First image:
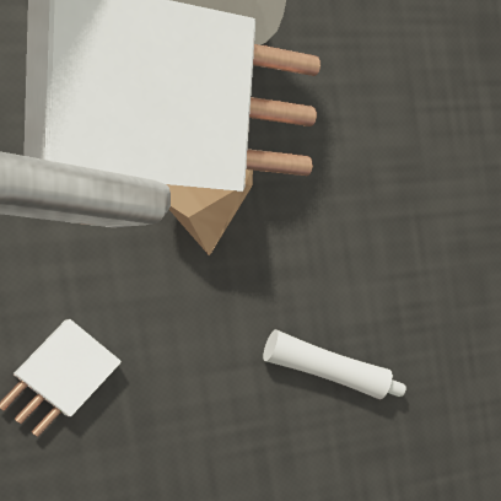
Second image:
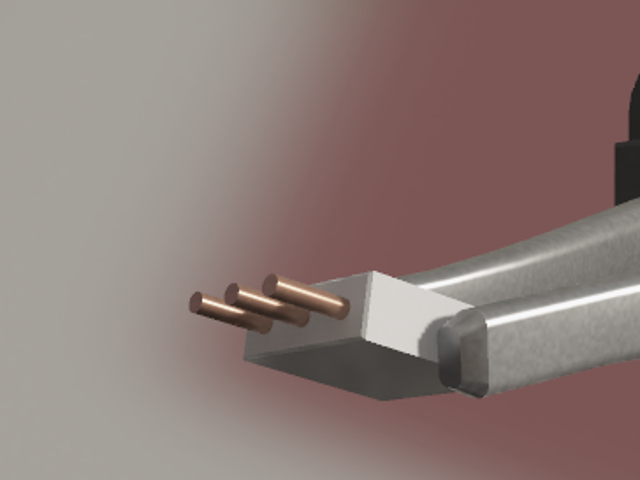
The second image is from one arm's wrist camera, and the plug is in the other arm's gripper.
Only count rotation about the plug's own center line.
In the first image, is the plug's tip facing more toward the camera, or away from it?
Away

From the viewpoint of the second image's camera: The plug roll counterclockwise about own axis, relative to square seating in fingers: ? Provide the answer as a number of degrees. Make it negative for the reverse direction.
+12
